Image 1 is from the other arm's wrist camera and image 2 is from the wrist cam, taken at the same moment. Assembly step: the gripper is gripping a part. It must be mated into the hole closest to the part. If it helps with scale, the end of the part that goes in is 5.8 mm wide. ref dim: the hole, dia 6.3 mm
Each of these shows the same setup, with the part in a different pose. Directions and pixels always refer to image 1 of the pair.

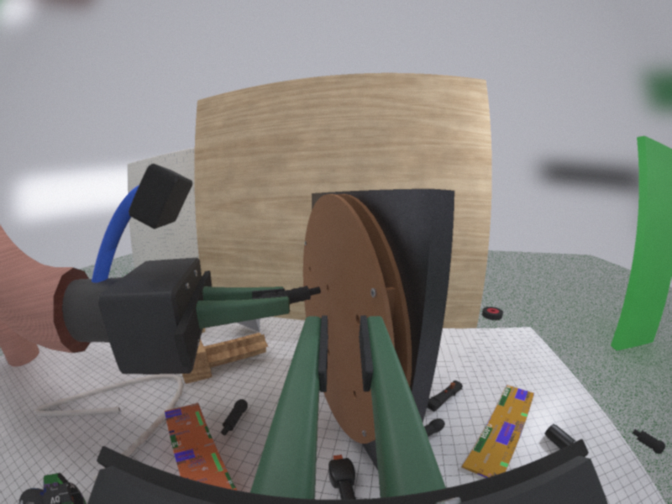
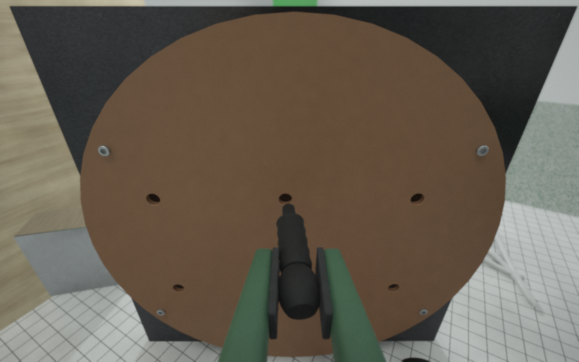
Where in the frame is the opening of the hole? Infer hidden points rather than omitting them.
(327, 288)

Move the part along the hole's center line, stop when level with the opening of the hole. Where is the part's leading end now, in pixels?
(328, 289)

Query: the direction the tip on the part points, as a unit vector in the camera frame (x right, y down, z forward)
[0.91, -0.17, 0.37]

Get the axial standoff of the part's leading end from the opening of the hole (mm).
7 mm

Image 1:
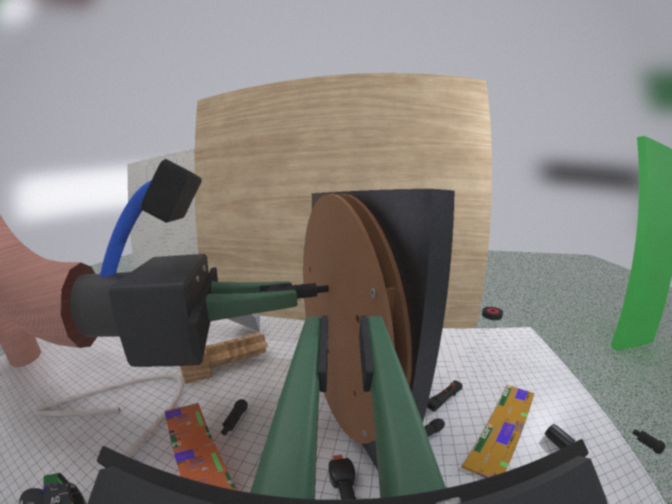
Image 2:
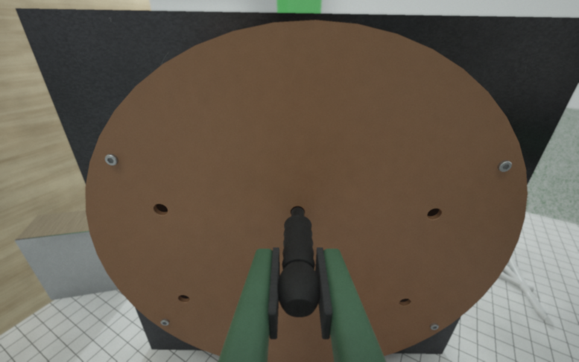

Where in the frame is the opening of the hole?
(327, 288)

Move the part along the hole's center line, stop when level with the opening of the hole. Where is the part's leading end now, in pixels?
(327, 288)

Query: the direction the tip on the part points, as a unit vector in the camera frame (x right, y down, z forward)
[0.95, -0.07, 0.30]

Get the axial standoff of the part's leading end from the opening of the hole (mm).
0 mm

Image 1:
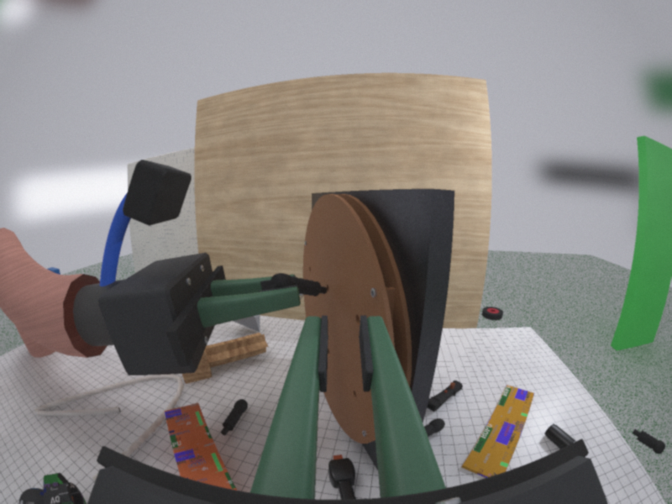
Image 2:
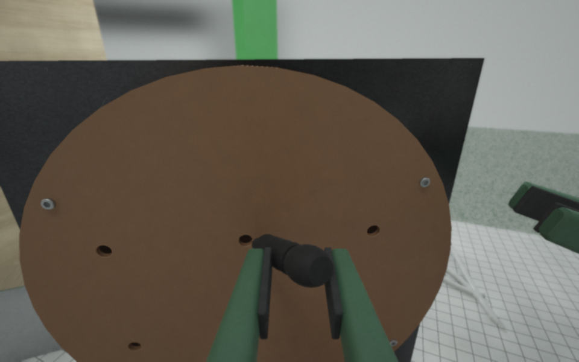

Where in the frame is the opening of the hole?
(327, 288)

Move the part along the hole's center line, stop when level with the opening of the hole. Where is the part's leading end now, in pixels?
(329, 289)

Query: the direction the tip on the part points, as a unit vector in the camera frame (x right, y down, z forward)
[0.67, 0.22, 0.71]

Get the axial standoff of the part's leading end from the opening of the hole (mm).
4 mm

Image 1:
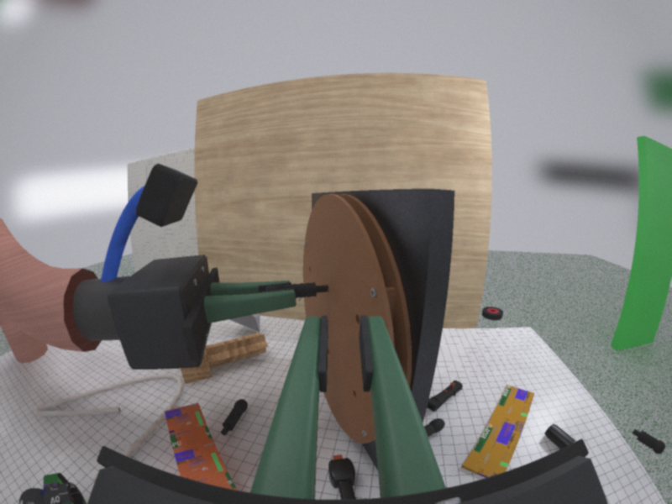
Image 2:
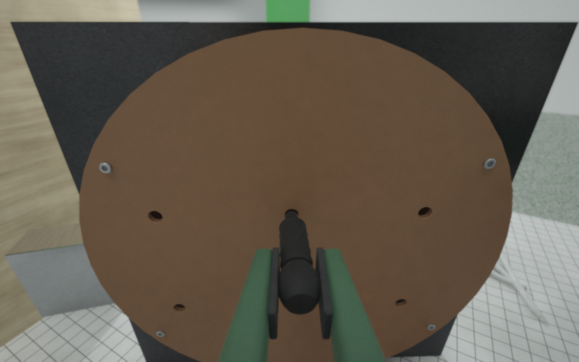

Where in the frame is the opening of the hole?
(327, 288)

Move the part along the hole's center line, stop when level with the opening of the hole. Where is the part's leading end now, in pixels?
(327, 288)

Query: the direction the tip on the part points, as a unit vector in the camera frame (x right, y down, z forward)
[0.94, -0.04, 0.35]

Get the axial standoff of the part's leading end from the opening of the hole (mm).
1 mm
